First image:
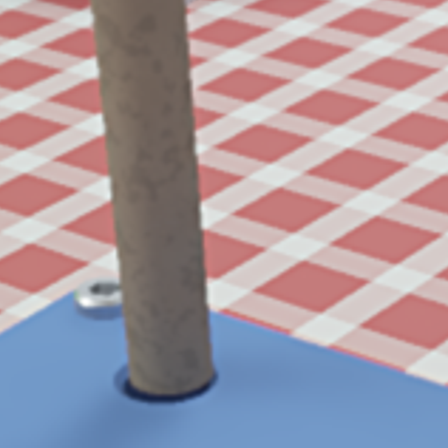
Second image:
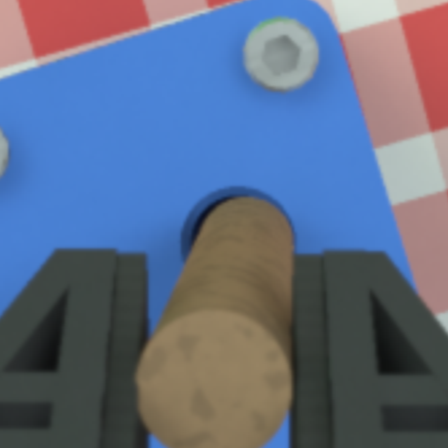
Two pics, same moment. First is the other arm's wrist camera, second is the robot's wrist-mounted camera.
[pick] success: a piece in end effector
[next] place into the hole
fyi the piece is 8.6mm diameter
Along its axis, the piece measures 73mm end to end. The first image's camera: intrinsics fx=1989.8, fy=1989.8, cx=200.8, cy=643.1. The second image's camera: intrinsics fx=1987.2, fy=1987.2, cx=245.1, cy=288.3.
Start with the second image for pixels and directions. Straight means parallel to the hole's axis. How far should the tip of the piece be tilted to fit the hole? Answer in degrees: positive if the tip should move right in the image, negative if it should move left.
-2°
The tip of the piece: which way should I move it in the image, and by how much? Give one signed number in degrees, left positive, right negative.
2°
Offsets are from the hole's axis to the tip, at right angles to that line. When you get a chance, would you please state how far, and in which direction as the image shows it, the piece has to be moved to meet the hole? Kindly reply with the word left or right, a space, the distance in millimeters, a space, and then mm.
left 1 mm
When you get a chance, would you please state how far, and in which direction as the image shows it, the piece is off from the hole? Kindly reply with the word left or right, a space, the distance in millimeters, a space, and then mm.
right 1 mm
